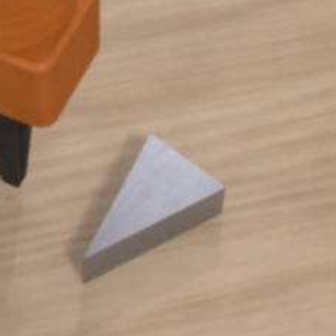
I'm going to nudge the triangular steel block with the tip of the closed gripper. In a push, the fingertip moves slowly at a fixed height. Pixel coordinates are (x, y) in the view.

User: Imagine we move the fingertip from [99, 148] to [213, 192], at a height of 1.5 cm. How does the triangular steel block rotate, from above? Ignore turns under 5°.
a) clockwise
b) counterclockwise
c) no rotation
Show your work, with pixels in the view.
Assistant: In the view, it goes mostly right.
The center of mass is at [152, 205]. Projected to the push's height, it's at [153, 198].
The push's line passes above the center of mass.
Pushing right, above the center of mass, turns it clockwise.
Answer: a
